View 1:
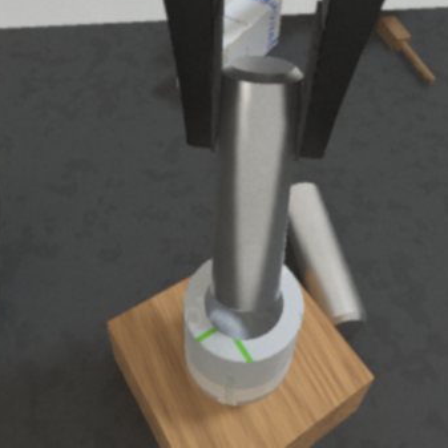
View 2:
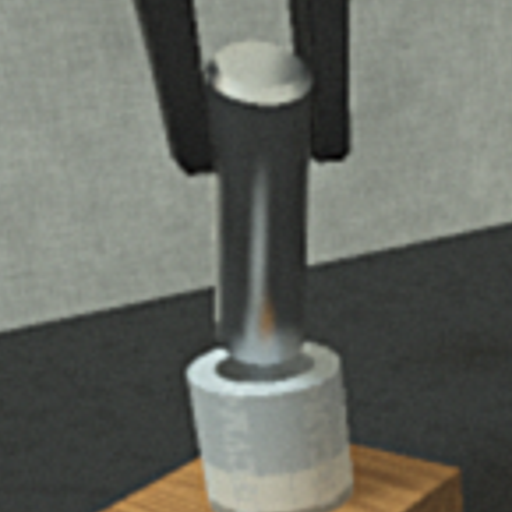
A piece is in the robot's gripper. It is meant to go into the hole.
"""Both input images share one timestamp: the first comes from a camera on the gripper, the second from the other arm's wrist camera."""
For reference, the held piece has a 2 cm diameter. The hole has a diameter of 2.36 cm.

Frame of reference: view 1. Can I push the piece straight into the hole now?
Not yet. Swing the piece's top 23° nearer to the camera, pivoting on its lower end. Then guide it straight in.

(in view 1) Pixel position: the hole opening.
(244, 301)

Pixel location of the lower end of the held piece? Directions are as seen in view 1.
(245, 293)

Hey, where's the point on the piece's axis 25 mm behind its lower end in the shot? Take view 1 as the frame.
(250, 218)

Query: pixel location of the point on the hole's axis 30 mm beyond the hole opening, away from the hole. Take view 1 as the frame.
(250, 244)

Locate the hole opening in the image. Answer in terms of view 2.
(264, 365)

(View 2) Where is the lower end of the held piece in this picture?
(261, 342)

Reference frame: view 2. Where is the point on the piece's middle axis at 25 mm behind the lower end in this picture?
(260, 253)

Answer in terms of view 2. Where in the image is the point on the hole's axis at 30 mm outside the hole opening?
(247, 236)

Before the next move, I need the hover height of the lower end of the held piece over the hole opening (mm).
5.6

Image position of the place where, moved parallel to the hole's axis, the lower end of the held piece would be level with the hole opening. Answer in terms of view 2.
(264, 364)

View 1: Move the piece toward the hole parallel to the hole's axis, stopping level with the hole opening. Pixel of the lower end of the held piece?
(244, 302)
